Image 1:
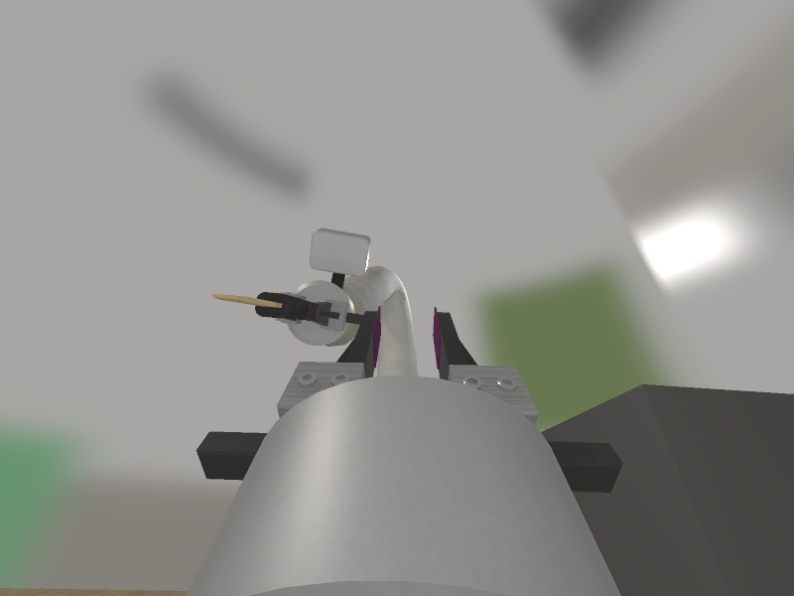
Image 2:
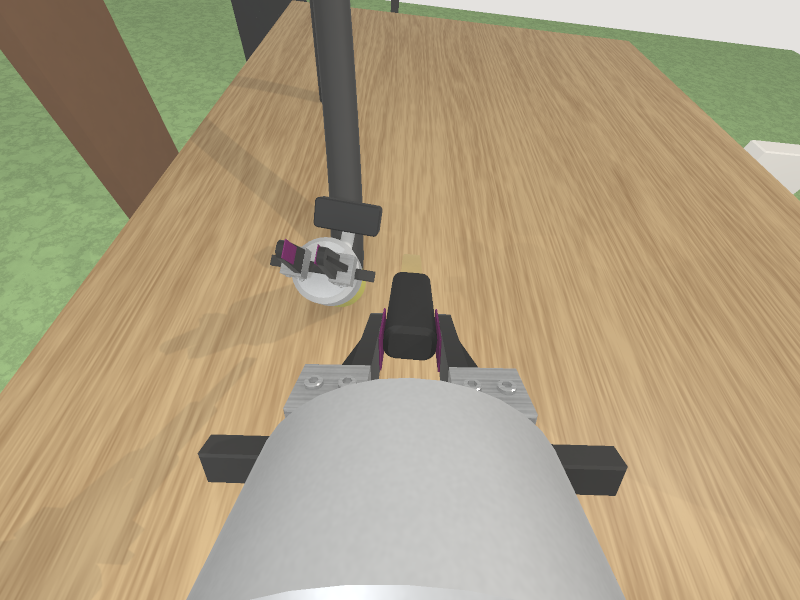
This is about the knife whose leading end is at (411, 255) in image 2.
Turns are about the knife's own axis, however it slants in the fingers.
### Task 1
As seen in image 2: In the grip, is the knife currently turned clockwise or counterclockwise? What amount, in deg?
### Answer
Clockwise, 4°
